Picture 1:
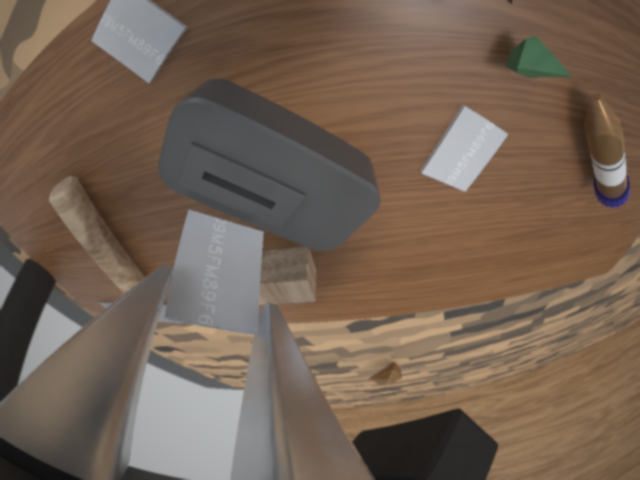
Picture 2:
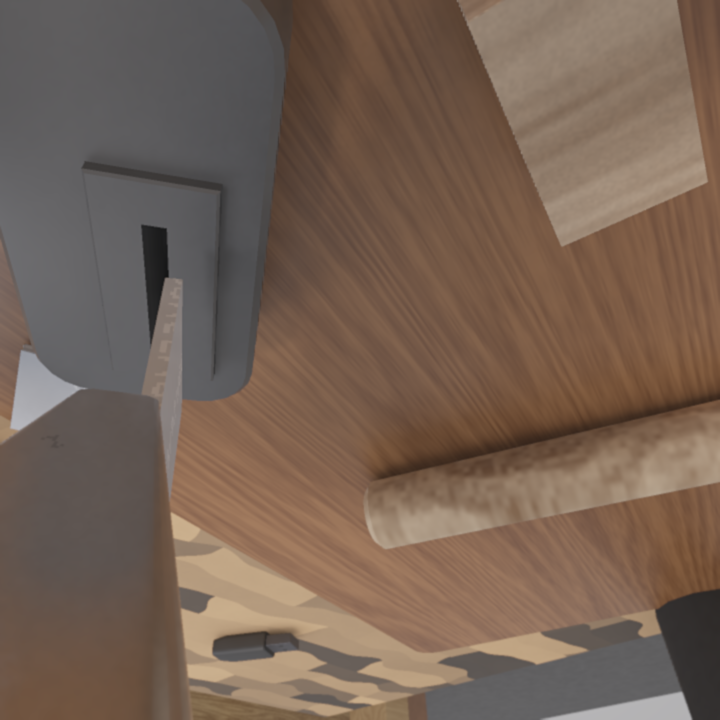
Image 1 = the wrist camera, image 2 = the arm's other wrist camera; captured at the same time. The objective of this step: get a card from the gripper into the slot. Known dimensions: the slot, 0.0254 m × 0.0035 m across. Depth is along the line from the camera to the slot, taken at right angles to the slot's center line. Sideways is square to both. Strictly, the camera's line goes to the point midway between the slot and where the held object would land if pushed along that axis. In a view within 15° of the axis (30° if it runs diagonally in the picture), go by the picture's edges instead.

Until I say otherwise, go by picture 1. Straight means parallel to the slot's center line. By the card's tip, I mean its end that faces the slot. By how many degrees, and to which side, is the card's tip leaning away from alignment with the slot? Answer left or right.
7 degrees, left
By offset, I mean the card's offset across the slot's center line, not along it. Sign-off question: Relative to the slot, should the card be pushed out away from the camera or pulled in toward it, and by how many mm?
In toward the camera, 4.3 mm
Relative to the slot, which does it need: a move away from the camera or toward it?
toward
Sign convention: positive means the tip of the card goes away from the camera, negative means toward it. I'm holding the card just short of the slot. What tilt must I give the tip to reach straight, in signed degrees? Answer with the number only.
6
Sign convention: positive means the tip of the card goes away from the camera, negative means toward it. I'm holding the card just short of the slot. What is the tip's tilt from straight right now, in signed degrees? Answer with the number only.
-6
